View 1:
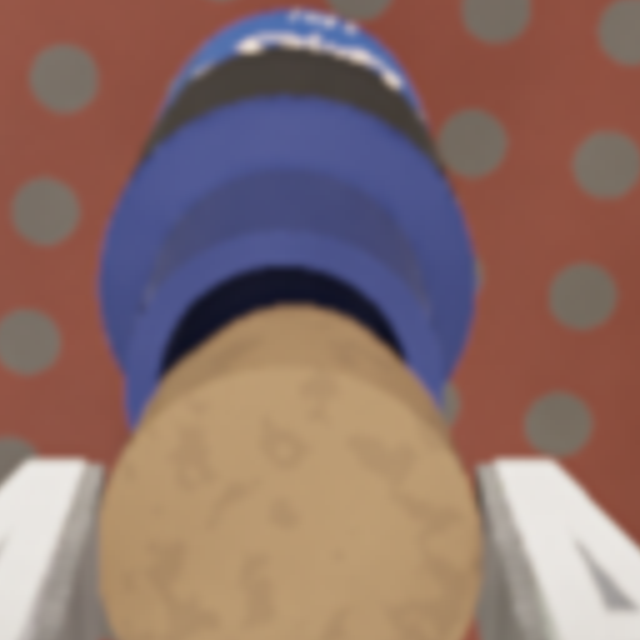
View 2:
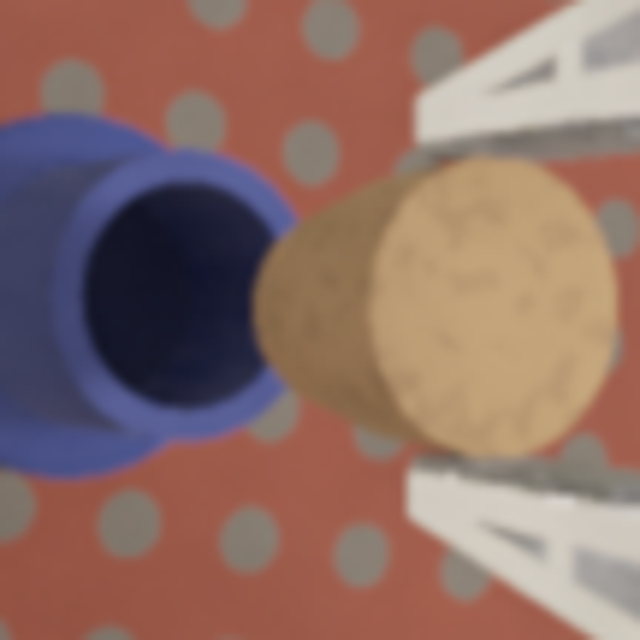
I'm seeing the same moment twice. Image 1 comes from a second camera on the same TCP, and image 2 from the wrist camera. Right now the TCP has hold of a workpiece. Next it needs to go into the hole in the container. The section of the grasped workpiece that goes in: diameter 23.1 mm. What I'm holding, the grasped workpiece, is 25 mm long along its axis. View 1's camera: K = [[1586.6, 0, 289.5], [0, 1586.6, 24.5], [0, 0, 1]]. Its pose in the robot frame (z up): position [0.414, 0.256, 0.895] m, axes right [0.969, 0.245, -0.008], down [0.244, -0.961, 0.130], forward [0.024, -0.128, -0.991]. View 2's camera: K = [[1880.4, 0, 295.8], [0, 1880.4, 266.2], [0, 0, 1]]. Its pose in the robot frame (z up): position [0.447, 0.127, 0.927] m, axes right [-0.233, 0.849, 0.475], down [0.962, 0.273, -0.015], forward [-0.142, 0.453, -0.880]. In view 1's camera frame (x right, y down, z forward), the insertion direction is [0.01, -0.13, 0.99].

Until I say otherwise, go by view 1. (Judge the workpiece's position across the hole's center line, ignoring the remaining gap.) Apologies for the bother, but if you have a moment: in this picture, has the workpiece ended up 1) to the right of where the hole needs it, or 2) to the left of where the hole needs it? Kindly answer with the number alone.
1
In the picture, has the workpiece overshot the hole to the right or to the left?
It has overshot to the right.
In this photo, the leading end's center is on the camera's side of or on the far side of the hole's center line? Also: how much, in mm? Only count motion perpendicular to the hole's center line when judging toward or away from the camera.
Camera's side, 5 mm
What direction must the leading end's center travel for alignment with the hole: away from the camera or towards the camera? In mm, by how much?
Away, 5 mm
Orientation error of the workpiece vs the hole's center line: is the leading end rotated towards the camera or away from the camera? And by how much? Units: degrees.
Away, 2°
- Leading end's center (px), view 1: [295, 419]
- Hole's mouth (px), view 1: [283, 386]
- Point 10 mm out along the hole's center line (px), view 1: [282, 428]
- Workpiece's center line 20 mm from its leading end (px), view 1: [290, 525]
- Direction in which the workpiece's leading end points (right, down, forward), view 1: [0.02, -0.10, 0.99]
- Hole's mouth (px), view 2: [189, 295]
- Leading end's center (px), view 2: [340, 309]
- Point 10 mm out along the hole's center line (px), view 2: [233, 295]
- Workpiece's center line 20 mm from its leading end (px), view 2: [466, 307]
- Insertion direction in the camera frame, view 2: [-0.47, 0.02, 0.88]
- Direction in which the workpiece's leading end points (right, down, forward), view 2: [-0.50, 0.03, 0.87]
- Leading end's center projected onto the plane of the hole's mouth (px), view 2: [236, 308]
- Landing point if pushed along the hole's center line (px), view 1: [296, 330]
